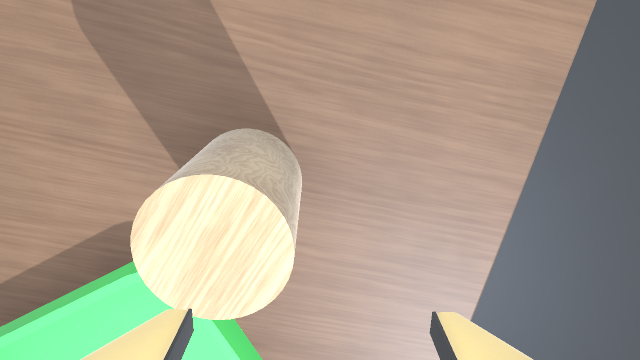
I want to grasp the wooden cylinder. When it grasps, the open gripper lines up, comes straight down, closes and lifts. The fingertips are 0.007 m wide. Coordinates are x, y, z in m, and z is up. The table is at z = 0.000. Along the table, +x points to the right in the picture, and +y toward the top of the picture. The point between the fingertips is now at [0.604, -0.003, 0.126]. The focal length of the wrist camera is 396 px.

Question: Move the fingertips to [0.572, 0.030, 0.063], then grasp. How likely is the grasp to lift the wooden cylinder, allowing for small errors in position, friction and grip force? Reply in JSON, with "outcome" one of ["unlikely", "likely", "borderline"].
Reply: {"outcome": "unlikely"}

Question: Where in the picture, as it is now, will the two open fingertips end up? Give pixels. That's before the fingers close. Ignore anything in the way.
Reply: [150, 149] and [314, 151]

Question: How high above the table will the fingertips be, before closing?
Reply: 0.063 m

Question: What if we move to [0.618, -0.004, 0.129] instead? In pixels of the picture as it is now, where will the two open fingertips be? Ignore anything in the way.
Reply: [240, 329] and [482, 331]
